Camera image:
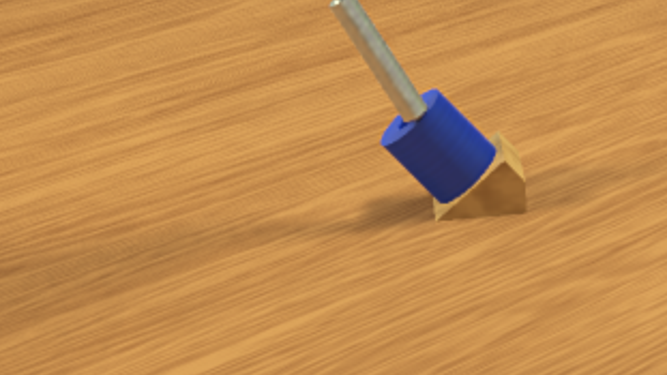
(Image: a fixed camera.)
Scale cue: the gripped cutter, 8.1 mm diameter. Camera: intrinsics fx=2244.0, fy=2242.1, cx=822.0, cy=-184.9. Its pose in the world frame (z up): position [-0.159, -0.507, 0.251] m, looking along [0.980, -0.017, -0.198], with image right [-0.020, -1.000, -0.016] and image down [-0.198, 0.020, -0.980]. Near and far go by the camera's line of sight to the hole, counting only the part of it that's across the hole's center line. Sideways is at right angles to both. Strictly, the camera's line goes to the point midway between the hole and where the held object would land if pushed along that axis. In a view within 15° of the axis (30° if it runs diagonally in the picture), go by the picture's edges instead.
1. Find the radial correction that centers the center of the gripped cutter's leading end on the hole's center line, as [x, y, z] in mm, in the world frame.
[8.4, 4.4, -2.3]
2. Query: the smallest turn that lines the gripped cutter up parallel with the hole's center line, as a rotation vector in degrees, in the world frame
[-9, -6, 4]
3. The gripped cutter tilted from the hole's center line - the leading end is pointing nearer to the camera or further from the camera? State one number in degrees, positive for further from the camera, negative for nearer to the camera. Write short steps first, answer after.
If it were straight, the gripped cutter would be seen about 75° from end-on
It's seen about 79° from end-on
Its tail end leans 79 - 75 = 4° further from the camera, so its leading end points nearer to the camera
Answer: -4
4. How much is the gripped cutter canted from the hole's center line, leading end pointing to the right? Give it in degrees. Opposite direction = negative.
-11
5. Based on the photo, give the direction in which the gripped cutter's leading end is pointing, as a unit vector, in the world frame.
[-0.01, -0.49, -0.87]
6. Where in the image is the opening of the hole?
(409, 116)
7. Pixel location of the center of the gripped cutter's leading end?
(417, 116)
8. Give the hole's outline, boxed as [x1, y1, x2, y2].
[398, 105, 421, 128]
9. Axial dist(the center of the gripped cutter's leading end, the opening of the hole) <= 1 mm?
yes
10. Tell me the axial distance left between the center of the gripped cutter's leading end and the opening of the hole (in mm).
0.8 mm
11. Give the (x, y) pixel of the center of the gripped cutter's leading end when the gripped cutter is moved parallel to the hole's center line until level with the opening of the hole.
(419, 118)
